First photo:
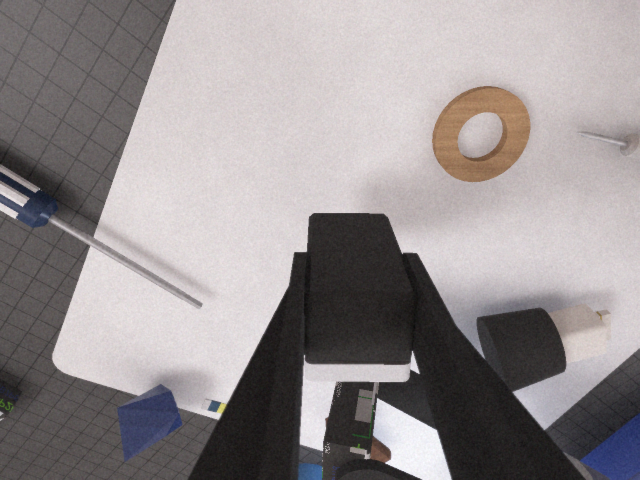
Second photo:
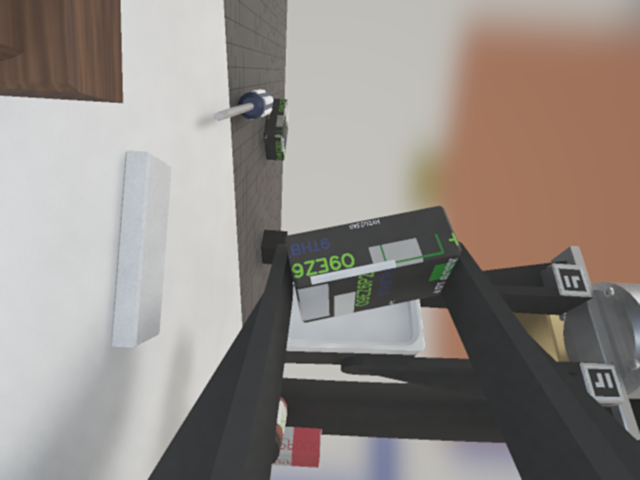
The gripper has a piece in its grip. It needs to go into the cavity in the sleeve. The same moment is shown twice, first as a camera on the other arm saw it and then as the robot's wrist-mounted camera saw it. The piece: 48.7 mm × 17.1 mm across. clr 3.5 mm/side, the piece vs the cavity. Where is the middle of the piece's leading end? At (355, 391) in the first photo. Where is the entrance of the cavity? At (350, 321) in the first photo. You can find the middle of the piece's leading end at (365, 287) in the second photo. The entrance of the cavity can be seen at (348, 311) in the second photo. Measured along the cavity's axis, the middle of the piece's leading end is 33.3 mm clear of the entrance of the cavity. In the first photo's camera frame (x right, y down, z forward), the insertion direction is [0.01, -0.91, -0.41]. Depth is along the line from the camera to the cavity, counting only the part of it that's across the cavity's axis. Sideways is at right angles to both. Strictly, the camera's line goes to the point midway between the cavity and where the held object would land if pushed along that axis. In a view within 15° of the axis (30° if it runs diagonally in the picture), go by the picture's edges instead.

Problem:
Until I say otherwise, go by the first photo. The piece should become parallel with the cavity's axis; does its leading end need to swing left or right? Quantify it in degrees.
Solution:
Left, 1°
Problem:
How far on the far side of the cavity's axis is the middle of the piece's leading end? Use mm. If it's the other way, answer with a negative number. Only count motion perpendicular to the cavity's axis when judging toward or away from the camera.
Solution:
+0.5
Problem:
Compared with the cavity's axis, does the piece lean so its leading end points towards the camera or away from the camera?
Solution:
Towards
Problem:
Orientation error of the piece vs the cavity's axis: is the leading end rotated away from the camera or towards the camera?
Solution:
Towards
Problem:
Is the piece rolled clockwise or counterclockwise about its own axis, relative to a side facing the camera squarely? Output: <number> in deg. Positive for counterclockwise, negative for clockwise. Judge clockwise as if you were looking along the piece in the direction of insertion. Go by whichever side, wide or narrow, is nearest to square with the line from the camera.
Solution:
+3
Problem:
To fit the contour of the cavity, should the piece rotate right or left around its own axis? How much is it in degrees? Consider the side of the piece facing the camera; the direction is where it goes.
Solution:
Right, 12°
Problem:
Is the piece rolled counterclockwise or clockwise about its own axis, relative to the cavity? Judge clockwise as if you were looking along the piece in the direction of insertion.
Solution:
Counterclockwise
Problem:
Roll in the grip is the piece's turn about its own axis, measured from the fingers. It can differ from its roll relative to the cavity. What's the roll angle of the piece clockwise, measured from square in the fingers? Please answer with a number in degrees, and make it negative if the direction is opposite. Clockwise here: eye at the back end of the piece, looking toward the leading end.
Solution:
-12
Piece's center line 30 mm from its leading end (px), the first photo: (351, 436)
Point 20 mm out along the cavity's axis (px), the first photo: (348, 365)
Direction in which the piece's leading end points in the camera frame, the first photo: [0.02, -0.84, -0.55]
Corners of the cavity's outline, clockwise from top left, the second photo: (283, 281), (410, 287), (416, 341), (281, 336)
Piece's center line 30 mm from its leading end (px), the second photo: (371, 246)
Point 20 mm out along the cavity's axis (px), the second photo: (358, 293)
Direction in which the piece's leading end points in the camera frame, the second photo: [0.03, 0.49, 0.87]
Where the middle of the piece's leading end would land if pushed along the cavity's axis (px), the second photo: (348, 318)
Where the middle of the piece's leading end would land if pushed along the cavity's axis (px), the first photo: (359, 320)
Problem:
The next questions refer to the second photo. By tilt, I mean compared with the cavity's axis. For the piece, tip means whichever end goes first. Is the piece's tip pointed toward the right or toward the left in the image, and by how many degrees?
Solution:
Toward the right, 8°
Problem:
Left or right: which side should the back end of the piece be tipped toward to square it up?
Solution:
Right
